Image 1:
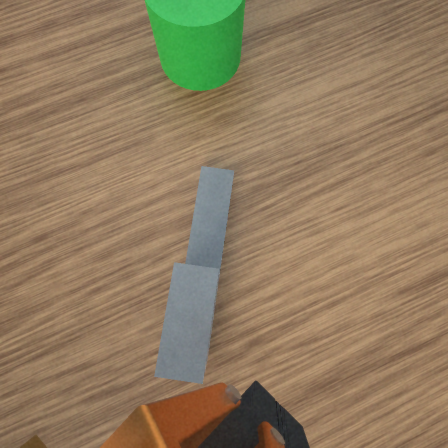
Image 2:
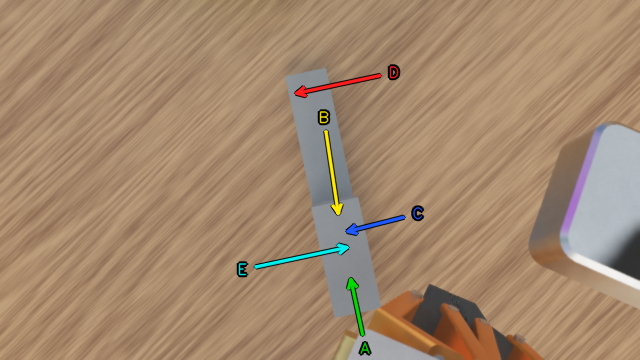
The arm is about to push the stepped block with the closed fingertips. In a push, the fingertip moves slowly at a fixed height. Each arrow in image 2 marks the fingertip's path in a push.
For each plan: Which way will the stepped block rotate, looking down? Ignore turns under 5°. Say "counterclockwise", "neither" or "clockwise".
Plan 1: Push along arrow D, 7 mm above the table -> counterclockwise
